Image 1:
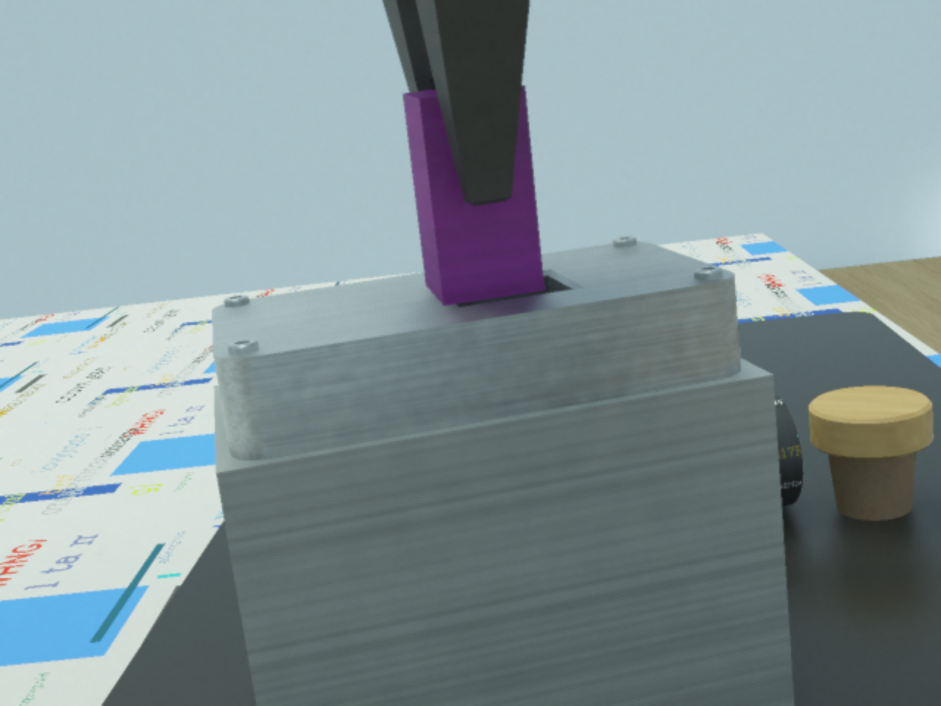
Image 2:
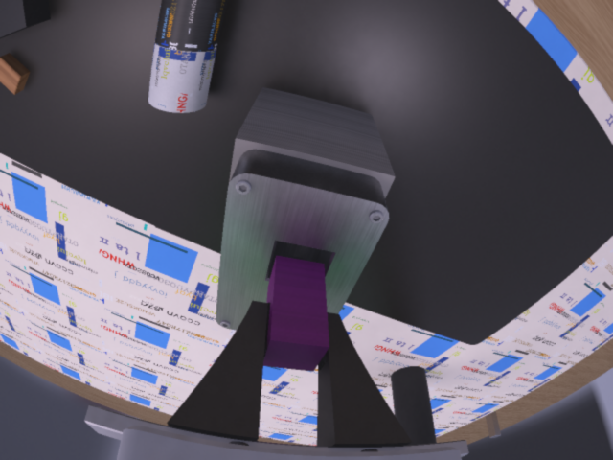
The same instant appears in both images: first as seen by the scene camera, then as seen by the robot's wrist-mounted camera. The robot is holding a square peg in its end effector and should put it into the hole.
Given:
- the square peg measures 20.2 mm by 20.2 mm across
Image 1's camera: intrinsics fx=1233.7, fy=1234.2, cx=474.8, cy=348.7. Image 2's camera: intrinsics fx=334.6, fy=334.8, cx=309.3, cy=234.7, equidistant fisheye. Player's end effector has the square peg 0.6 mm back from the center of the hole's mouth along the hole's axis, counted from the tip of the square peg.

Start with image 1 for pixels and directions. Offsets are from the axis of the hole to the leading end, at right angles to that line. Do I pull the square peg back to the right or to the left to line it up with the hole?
right

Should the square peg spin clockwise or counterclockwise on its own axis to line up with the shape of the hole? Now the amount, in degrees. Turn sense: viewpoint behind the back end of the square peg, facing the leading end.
0°

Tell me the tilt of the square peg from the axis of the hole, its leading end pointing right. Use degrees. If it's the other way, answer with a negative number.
-1
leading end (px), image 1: (483, 287)
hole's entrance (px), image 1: (507, 287)
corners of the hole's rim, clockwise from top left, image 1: (441, 286), (547, 270), (578, 287), (463, 305)
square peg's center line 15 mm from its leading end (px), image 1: (475, 214)
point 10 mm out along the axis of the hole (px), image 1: (501, 238)
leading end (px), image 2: (294, 275)
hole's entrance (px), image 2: (298, 267)
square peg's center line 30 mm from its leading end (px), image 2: (294, 335)
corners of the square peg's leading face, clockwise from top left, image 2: (276, 255), (324, 263), (311, 293), (267, 286)
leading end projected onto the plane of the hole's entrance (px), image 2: (295, 274)
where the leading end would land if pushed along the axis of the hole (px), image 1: (483, 290)

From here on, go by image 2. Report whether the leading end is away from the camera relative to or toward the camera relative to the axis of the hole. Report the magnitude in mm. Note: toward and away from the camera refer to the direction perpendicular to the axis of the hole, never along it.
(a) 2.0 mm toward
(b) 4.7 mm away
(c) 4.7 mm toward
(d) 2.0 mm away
b
